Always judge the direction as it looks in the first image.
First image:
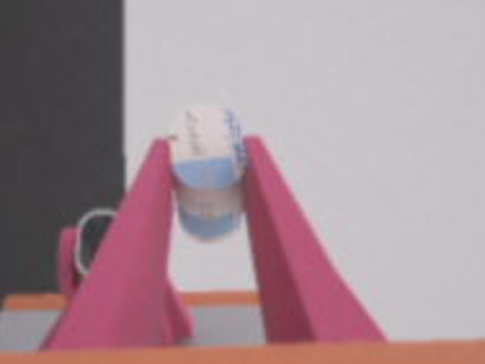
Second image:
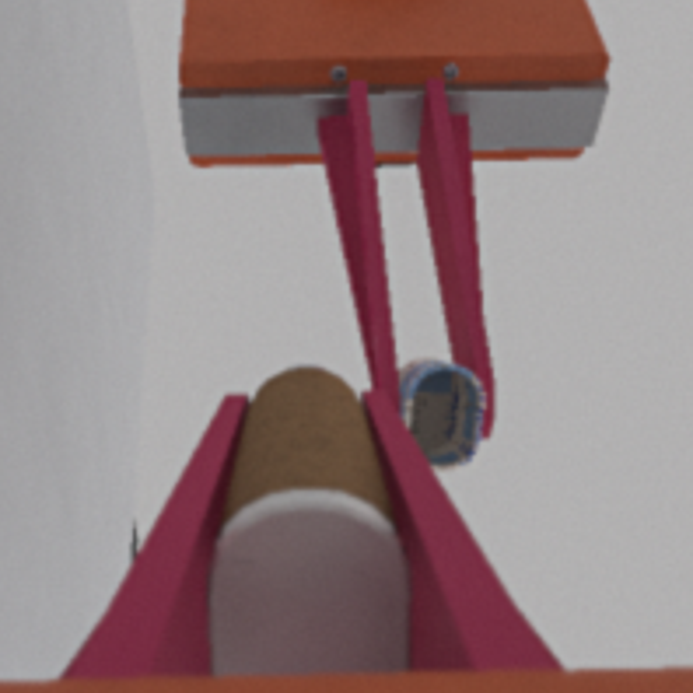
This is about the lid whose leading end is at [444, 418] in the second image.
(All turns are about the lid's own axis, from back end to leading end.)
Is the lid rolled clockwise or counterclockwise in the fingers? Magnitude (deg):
counterclockwise, 6°
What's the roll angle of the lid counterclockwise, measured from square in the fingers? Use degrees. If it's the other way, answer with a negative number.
+6
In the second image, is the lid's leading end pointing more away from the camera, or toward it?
toward
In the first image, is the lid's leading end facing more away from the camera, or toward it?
away
